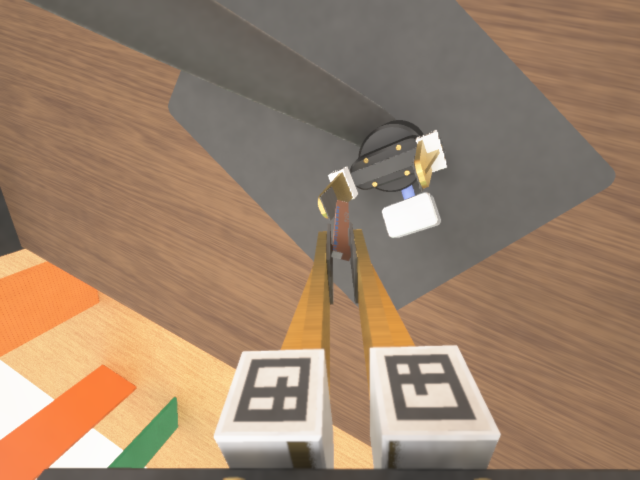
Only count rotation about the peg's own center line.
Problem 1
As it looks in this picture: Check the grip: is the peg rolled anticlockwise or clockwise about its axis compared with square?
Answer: clockwise
